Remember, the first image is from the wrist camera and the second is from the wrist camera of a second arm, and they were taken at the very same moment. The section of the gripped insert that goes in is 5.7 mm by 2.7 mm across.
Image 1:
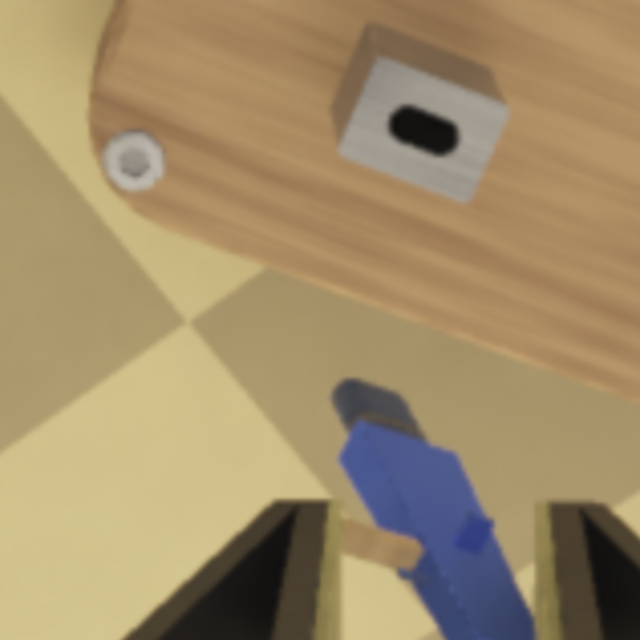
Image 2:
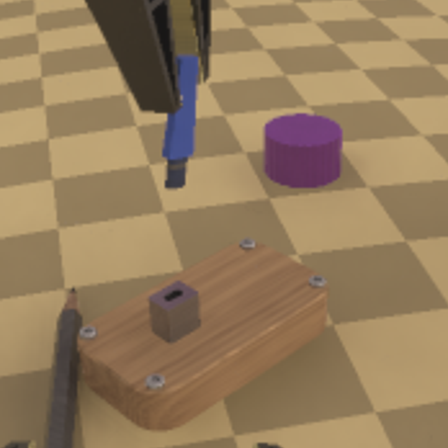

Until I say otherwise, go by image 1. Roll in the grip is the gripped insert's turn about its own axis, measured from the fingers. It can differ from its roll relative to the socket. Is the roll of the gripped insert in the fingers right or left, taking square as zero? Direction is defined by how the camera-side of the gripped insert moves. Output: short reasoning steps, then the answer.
Across its tip, its midline runs from (359, 417) to (376, 384)
Square in the fingers, that would run from (368, 417) to (367, 383)
So it's rolled about 27° right
Answer: right

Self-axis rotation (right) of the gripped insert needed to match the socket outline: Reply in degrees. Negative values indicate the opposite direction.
-3

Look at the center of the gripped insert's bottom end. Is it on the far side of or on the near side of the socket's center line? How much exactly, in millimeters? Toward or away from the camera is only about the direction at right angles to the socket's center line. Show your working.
Image 1: tip at (367, 400), socket at (424, 131)
Image 2: tip at (174, 186), socket at (173, 295)
Let g be the gap along the axis, d the offset away from image 1's camera, and s the offset to the right in image 1
s ≈ -9.2 mm
In image 1 it looks 16.4 mm out along the axis: 0.29 g + 0.95 d + 0.07 s = 16.4
In image 2 it looks 27.3 mm out along the axis: 0.81 g - 0.15 d + 0.57 s = 27.3
Solving: g = 41.2 mm, d = 5.4 mm
Answer: 5.4 mm to the far side

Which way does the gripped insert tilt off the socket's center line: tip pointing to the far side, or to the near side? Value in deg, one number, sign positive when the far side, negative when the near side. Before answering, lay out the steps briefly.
If it were straight, the gripped insert would be seen about 23° from end-on
It's seen about 31° from end-on
Its back end leans 31 - 23 = 8° to the far side, so its tip points to the near side
Answer: -8

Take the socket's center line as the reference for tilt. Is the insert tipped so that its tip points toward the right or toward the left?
Its tip points toward the left.

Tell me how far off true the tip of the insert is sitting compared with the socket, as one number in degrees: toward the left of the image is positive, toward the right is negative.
8°

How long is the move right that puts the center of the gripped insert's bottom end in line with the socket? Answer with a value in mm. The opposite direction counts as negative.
9.2

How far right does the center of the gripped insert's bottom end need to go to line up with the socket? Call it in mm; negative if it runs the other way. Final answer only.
9.2
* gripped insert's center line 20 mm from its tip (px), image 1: (444, 544)
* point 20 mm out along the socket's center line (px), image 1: (448, 204)
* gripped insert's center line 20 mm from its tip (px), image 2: (181, 111)
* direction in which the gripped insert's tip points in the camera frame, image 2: [-0.07, 0.79, 0.61]
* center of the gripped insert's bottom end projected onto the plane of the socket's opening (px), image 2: (184, 315)
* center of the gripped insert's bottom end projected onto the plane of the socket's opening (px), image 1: (332, 216)

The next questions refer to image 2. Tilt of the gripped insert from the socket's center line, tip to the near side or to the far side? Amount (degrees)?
6° to the near side

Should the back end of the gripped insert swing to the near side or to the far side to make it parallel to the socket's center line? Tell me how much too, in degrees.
6° to the near side

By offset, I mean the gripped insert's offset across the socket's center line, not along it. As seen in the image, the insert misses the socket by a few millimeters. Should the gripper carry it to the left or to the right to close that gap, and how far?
To the left, 2.7 mm

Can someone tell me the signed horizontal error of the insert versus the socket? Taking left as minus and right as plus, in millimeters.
+2.7 mm
